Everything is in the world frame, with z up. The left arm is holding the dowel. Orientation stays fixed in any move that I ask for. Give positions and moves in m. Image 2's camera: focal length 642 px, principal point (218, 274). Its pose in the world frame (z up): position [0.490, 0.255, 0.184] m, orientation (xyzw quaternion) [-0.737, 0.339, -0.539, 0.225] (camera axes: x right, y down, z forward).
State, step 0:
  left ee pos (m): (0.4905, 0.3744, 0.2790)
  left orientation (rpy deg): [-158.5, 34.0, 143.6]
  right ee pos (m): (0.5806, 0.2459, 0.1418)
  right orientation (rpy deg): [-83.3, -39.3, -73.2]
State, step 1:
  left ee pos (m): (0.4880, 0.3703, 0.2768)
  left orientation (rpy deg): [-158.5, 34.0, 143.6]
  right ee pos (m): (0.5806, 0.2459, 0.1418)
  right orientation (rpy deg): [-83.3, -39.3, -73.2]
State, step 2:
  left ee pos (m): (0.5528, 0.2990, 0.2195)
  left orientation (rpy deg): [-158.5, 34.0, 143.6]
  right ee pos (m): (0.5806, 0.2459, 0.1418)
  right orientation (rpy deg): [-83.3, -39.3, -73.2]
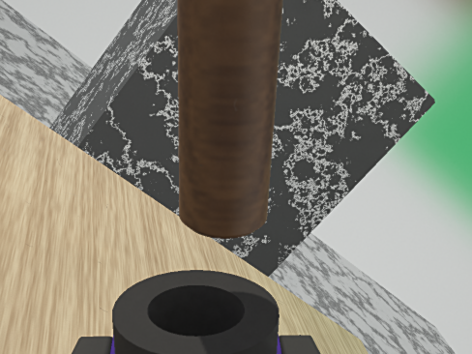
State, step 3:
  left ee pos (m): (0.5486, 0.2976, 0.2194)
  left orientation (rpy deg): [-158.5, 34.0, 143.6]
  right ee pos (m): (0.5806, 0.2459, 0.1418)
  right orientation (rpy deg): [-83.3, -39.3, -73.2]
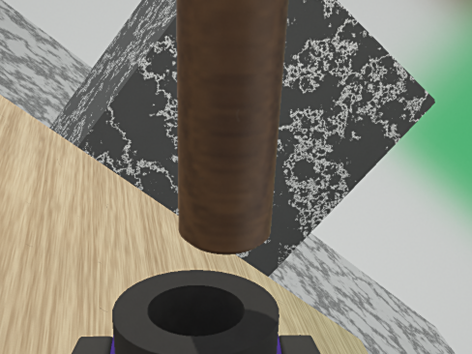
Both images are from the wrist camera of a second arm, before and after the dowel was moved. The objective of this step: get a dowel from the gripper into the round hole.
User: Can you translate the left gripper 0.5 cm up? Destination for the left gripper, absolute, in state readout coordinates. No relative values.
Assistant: (0.5486, 0.2976, 0.2244)
